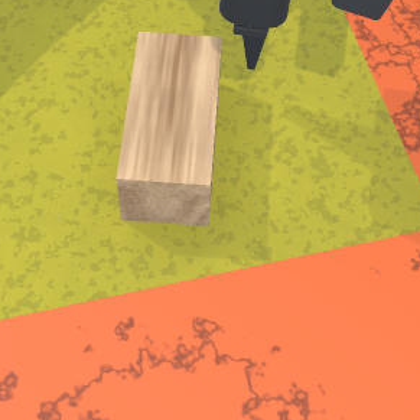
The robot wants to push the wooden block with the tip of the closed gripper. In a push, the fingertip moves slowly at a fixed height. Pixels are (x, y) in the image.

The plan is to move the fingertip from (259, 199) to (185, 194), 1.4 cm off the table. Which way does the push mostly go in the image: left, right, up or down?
left

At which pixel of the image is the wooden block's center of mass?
(172, 126)

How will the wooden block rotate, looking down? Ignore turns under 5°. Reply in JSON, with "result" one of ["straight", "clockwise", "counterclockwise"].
{"result": "clockwise"}
